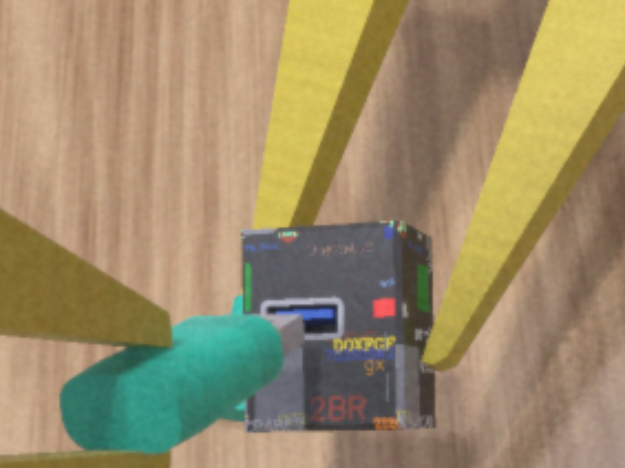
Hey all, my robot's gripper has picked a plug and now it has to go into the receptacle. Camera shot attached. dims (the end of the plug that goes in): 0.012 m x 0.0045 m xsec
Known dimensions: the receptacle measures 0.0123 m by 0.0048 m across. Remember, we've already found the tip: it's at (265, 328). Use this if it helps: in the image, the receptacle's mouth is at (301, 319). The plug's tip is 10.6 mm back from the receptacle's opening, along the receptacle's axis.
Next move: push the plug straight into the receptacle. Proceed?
No. Swing the plug's back end 17° up in the image and 6° away from the camera, pivoting on its tip. Roll it 2° counterclockwise, as seen from its back end. Shift the plug 2.4 mm up in the image. Then slide it straight in.
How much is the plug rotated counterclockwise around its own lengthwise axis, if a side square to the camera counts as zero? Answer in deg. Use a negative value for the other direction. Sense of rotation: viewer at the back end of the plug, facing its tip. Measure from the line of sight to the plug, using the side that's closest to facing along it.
-28
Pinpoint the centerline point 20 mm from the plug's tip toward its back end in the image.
(206, 364)
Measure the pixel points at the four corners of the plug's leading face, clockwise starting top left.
(225, 314), (302, 313), (306, 343), (229, 343)
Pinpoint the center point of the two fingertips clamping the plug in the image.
(153, 398)
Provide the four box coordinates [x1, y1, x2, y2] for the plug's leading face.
[225, 313, 306, 343]
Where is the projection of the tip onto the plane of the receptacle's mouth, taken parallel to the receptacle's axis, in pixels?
(296, 334)
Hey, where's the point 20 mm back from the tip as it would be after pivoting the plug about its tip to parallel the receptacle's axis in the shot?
(194, 316)
